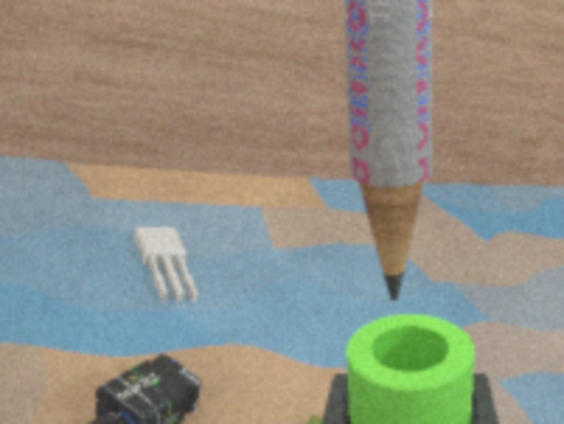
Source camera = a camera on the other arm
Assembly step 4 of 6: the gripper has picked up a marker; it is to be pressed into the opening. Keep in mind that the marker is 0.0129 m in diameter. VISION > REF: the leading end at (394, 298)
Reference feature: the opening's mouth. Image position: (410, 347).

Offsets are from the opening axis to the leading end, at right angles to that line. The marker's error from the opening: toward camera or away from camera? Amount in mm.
Away from camera, 4.2 mm.
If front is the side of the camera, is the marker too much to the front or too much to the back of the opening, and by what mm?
Too much to the back, 4.2 mm.
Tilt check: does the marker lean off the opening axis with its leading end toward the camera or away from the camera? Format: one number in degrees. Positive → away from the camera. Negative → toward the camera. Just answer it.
0.5
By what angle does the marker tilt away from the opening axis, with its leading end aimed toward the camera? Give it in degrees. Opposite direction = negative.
-0.5
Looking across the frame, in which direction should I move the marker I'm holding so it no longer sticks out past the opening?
To the right.
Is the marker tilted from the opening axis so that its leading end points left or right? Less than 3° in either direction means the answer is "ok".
ok
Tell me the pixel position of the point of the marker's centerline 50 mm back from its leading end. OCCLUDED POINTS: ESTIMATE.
(388, 4)
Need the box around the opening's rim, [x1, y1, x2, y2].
[371, 326, 449, 371]
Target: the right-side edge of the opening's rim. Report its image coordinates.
(449, 347)
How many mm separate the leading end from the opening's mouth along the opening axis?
7.5 mm
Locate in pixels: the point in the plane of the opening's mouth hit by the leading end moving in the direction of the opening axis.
(394, 334)
